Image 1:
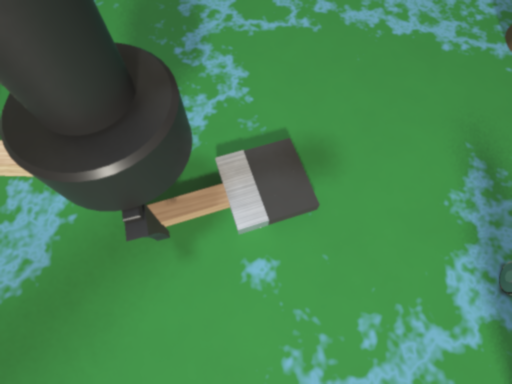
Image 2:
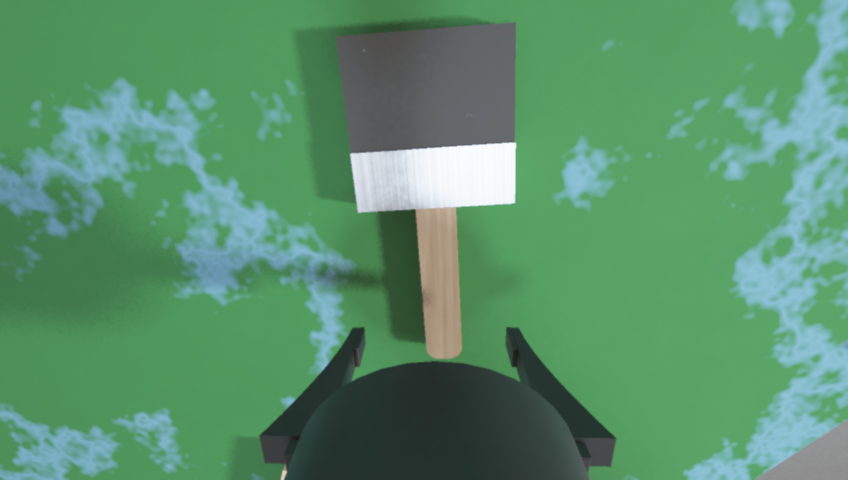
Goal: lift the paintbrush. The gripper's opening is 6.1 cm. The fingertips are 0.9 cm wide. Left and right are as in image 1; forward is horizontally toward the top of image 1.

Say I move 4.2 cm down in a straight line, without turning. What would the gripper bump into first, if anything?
The table
